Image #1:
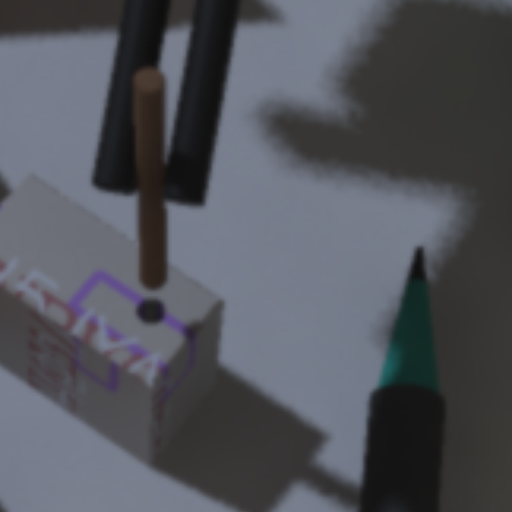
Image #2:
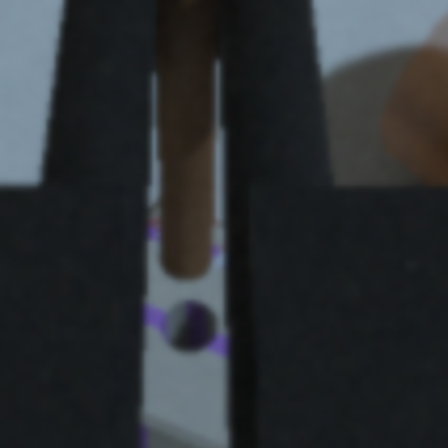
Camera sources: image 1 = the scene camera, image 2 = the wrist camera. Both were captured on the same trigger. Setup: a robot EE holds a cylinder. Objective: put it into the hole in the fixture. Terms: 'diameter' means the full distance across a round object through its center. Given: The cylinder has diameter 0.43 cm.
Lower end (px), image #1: [153, 278]
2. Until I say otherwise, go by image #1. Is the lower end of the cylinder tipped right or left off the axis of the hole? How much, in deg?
Right, 2°
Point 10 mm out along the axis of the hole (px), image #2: [186, 263]
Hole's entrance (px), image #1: [151, 311]
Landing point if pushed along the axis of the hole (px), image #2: [189, 326]
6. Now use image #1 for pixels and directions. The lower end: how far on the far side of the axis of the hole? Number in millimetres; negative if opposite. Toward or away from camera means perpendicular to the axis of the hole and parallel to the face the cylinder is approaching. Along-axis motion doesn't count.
0.0
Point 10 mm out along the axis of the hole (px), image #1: [153, 280]
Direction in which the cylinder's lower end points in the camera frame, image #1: [-0.03, 0.56, 0.83]
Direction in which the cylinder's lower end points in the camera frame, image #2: [-0.01, 0.70, 0.71]
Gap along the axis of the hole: 10.5 mm
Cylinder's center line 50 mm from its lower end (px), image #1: [150, 109]
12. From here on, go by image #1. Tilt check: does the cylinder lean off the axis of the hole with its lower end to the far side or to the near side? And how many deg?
Far side, 1°
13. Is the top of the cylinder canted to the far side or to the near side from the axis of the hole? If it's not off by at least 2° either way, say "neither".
neither
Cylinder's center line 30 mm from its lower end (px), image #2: [187, 20]
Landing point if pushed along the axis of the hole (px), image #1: [151, 311]
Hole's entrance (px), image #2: [189, 326]
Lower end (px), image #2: [185, 259]
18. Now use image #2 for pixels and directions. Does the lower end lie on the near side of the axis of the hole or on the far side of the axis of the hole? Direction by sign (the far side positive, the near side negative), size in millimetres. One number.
0.0
